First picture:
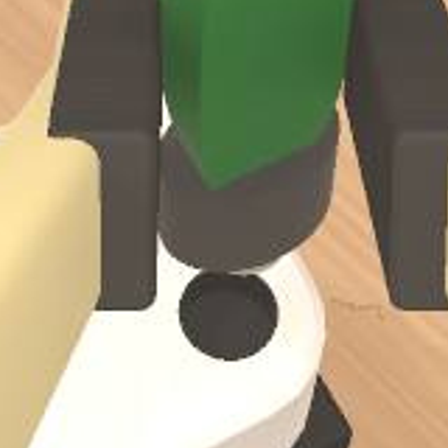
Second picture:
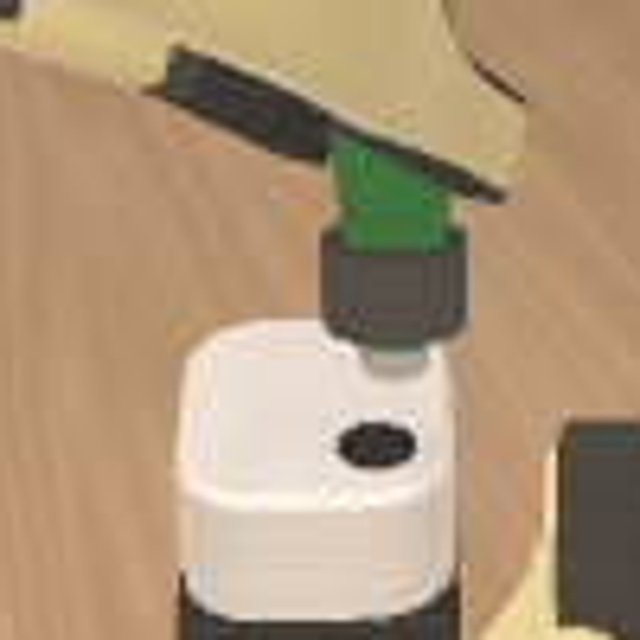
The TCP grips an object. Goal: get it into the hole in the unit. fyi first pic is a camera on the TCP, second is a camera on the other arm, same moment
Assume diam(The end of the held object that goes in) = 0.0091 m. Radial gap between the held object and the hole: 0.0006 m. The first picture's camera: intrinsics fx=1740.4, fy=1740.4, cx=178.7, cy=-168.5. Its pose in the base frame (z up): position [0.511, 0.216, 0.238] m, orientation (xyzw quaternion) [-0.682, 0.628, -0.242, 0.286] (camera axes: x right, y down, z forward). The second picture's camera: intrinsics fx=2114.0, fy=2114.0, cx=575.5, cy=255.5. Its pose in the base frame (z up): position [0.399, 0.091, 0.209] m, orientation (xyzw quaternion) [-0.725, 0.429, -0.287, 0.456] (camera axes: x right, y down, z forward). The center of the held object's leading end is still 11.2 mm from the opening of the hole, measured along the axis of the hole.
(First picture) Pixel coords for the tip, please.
(244, 236)
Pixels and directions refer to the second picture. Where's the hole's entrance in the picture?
(376, 445)
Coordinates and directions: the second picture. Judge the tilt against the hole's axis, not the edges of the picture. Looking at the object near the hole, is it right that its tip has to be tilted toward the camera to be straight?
No
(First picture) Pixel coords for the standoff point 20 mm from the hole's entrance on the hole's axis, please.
(237, 230)
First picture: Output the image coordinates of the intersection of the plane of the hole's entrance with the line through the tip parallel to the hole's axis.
(238, 281)
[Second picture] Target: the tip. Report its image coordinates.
(395, 364)
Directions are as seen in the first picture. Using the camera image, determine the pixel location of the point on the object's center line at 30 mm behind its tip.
(252, 74)
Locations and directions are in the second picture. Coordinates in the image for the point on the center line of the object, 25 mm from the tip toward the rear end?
(393, 192)
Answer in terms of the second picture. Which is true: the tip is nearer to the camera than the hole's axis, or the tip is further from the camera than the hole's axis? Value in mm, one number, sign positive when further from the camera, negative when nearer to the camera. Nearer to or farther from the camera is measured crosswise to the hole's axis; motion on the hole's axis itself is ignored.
2.5
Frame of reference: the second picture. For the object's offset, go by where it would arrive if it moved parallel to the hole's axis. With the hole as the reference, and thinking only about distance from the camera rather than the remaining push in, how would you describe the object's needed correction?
Closer to the camera
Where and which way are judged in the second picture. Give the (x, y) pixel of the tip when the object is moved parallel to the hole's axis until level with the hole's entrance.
(395, 433)
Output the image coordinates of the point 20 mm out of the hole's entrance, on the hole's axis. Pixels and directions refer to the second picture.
(373, 318)
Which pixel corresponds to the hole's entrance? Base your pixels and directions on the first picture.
(228, 312)
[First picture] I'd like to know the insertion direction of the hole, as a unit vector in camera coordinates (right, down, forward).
[-0.02, 0.62, 0.79]
